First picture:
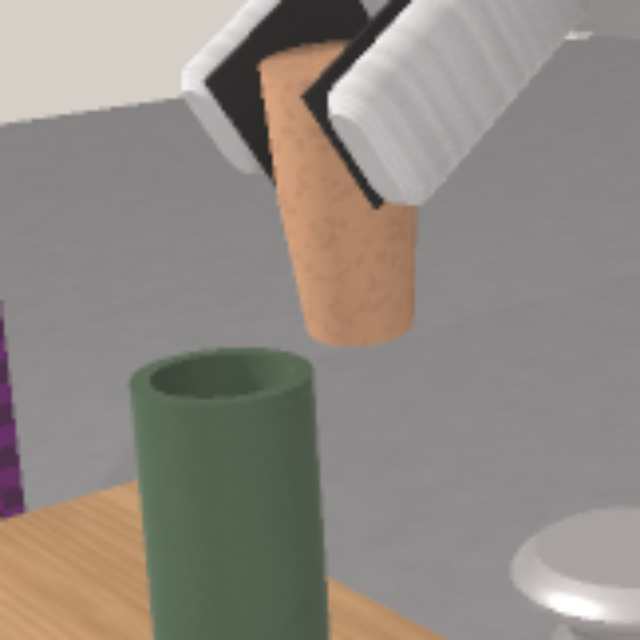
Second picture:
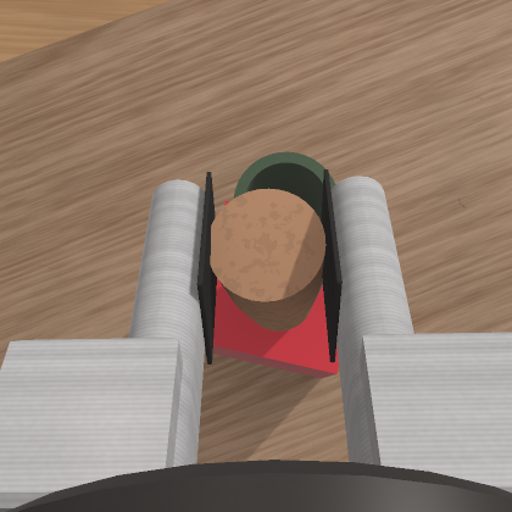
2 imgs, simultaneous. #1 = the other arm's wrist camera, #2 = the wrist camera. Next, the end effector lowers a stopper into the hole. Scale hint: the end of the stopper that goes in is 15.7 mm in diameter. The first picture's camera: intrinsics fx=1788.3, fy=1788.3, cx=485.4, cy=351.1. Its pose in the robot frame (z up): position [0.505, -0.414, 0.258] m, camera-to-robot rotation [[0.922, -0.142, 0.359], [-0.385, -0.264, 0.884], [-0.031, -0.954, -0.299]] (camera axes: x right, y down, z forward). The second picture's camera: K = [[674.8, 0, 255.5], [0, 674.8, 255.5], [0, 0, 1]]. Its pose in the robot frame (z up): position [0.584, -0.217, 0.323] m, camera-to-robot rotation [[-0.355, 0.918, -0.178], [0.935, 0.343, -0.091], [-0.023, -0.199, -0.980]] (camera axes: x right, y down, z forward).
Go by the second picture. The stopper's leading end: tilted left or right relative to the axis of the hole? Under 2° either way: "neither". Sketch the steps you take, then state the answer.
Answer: Leading end at [279, 298]
30 mm back along its center line: [266, 247]
If it were straight, that would be at [281, 268]
The difference has a component of 14.4 px left
At about 7.08 px/mm, that's 14.4 / 7.08 = 2.0 mm
Its top leans asin(2.0 / 30) = 4° that way, so its leading end points right
So: right
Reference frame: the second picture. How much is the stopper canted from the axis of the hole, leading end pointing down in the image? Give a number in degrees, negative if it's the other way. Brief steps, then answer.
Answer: Leading end at [279, 298]
30 mm back along its center line: [266, 247]
If it were straight, that would be at [281, 268]
The difference has a component of 21.6 px up in the image
At about 6.94 px/mm, that's 21.6 / 6.94 = 3.1 mm
Its top leans asin(3.1 / 30) = 6° that way, so its leading end points down in the image
So: 6
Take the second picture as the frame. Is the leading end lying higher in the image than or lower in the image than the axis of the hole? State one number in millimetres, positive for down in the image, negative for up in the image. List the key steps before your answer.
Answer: Leading end at [279, 298], hole at [286, 202]
Gap along the axis ≈ 1.8 mm
Pushed straight in, it lands at [279, 299]
Its miss has a component of 97.2 px down in the image
Scale that way ≈ 5.16 px/mm
Offset = 97.2 / 5.16 = 18.8 mm
So: 18.8
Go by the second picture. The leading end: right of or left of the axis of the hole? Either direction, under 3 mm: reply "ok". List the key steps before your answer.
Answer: Leading end at [279, 298], hole at [286, 202]
Gap along the axis ≈ 1.8 mm
Pushed straight in, it lands at [279, 299]
Its miss has a component of 8.1 px left
Scale that way ≈ 5.28 px/mm
Offset = 8.1 / 5.28 = 1.5 mm
So: ok
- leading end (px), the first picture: [360, 324]
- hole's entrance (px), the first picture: [221, 374]
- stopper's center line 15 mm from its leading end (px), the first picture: [348, 203]
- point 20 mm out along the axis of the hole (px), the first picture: [207, 198]
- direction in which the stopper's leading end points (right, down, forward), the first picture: [0.06, 0.91, 0.41]
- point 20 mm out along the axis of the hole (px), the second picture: [288, 168]
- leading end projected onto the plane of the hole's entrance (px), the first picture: [361, 339]
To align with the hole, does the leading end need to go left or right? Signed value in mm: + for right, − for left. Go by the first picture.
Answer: -16.1
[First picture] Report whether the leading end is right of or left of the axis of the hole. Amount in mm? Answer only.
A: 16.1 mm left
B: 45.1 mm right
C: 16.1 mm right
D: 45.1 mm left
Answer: C
